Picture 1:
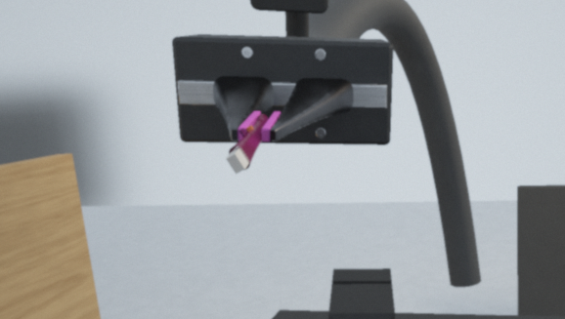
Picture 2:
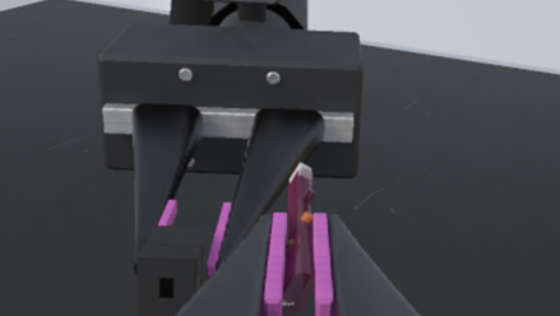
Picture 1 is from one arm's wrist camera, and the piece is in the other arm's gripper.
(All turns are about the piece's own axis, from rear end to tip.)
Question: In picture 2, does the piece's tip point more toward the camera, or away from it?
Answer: away

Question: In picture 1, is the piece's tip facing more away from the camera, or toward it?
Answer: toward

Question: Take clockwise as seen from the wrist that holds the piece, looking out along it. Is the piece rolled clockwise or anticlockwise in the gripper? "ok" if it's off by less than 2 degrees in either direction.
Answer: clockwise

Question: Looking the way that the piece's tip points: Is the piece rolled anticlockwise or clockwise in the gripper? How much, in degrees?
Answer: clockwise, 30 degrees

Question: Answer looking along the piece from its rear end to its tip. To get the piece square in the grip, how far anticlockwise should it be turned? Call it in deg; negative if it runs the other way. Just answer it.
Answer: 30
